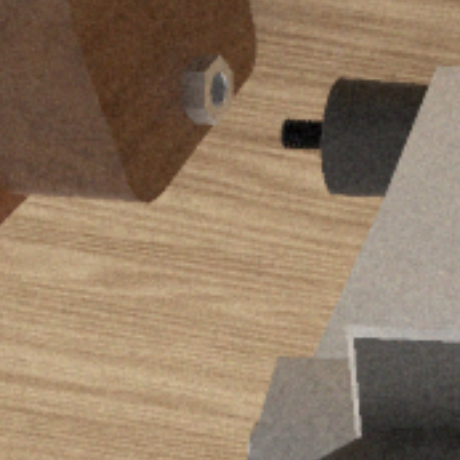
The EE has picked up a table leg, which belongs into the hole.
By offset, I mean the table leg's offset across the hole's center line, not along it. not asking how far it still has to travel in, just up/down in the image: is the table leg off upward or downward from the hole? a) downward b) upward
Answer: a
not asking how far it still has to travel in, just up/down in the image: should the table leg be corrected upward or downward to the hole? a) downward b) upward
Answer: b
